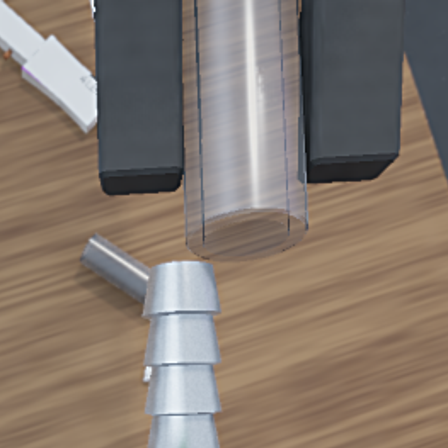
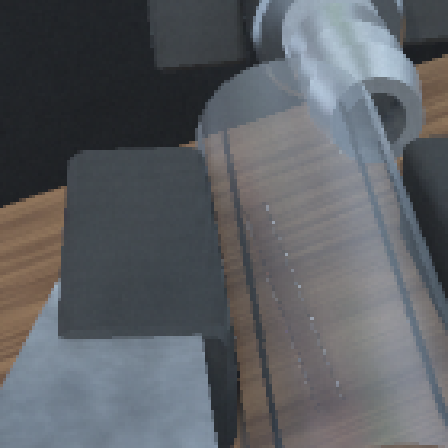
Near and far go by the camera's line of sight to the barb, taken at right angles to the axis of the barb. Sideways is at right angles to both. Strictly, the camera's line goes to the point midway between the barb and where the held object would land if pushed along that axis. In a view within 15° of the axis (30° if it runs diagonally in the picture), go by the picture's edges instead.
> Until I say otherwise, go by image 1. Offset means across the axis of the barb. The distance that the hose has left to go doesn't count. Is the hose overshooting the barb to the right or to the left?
right
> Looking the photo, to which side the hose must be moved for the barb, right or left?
Left
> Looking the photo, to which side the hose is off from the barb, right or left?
Right
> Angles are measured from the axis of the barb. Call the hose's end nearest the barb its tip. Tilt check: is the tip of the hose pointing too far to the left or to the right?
right
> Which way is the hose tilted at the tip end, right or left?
Right
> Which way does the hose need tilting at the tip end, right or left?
Left
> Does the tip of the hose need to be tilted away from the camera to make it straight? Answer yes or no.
yes
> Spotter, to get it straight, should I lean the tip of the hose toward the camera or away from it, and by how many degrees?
Away from the camera, 11.3°
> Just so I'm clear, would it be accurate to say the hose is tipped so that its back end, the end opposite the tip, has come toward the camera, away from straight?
No
